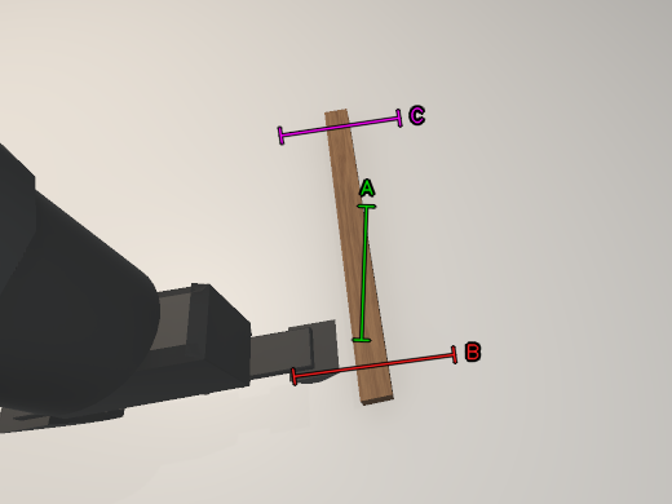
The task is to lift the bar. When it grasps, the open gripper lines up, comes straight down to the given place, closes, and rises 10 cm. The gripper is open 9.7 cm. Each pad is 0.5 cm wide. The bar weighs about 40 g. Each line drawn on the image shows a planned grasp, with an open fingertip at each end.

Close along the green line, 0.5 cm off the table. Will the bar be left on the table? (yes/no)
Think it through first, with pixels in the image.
Open fingertips: (366, 206) and (361, 340)
Way in: a finger hits the bar at (363, 335).
Answer: yes
